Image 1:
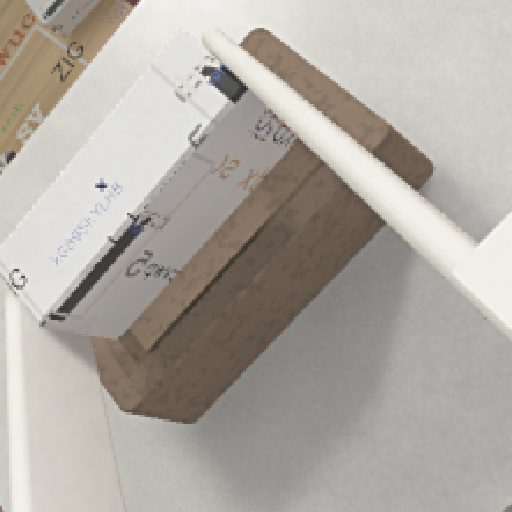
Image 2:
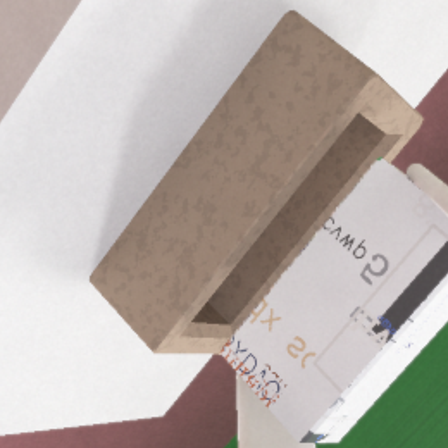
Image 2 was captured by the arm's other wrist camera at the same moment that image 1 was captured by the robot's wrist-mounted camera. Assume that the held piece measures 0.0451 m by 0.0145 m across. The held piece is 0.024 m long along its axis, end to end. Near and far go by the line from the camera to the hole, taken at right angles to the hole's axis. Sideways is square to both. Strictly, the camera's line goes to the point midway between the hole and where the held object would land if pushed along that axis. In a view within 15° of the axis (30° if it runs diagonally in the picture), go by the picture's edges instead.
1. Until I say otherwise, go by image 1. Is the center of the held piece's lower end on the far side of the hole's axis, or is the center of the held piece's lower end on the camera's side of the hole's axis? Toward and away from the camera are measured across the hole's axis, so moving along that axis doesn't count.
Camera's side

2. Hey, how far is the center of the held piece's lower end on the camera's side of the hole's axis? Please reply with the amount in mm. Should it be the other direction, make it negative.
+2

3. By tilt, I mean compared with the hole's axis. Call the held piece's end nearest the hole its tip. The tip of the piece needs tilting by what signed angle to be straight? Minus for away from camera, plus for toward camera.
+6°

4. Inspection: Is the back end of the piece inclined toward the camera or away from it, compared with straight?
The back end is inclined 6° toward the camera.

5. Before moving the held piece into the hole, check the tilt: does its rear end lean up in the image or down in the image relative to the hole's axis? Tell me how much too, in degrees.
Down, 2°

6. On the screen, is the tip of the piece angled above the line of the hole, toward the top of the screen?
Yes
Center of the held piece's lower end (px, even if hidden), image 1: x=181, y=208
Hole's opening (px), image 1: x=192, y=217
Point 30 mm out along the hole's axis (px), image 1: x=90, y=168
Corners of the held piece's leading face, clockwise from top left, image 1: x=245, y=80, x=303, y=129, x=120, y=333, x=74, y=279
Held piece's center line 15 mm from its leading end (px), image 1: x=137, y=190
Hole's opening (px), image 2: x=293, y=233
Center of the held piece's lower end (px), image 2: x=312, y=262
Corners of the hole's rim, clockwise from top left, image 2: x=362, y=115, x=393, y=140, x=236, y=331, x=190, y=329
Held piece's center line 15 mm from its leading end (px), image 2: x=368, y=316
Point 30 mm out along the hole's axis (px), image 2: x=410, y=341
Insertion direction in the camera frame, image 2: [-0.64, -0.65, 0.40]
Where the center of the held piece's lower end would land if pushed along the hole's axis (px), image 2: x=285, y=236
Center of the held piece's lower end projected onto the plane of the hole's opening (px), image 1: x=205, y=220

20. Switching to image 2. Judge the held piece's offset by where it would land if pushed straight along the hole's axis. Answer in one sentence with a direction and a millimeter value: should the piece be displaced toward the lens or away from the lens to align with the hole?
It should be displaced 2 mm away from the lens.

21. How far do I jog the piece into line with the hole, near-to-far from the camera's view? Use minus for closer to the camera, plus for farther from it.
+2 mm
